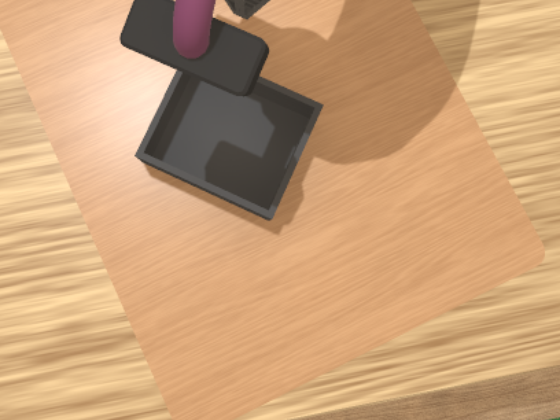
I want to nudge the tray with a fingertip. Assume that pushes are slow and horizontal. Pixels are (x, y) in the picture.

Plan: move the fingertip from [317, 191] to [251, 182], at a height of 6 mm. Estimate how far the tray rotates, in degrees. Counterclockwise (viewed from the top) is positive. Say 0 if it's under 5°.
-13
